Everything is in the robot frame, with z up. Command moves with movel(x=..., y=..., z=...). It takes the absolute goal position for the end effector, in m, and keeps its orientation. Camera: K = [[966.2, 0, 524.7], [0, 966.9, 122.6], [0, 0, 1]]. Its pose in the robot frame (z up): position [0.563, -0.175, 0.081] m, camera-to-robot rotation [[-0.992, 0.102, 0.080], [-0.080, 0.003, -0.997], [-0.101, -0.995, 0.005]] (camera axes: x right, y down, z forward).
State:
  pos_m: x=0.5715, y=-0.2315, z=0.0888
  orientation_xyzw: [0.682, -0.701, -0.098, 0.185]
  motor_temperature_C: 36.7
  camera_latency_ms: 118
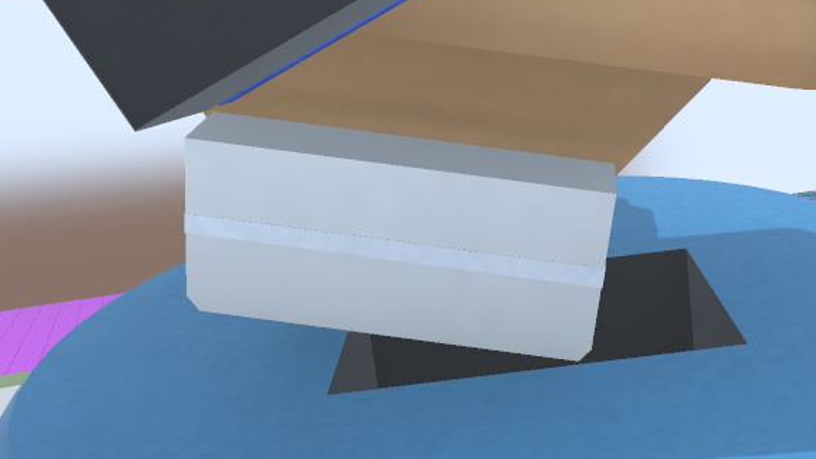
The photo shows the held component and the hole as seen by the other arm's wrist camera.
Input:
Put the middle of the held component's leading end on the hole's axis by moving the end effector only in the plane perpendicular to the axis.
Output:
movel(x=0.5638, y=-0.2322, z=0.0889)
